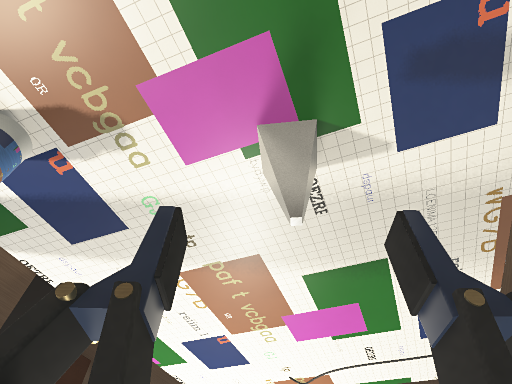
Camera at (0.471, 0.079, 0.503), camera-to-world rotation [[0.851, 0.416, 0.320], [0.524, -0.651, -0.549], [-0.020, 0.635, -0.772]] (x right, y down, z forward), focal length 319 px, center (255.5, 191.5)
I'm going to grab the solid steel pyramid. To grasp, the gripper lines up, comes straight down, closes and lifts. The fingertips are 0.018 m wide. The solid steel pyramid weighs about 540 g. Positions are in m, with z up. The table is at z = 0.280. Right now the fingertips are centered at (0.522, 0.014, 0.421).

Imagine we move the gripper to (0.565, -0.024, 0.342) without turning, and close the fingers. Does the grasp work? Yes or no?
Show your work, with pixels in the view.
Open fingertips: (244, 198) and (356, 200)
Their height above the table: 0.062 m
Way in: clear.
The fingers overlap it by 0.022 m from their tips.
Width at the pads: 0.018 m
Once gripped, the pads press on it about 15° from head-on.
Weight: about 540 g
Center of mass: (290, 165), 0.001 m horizontally from the middle of where it's gripped
The pads can hold that.
Answer: Yes
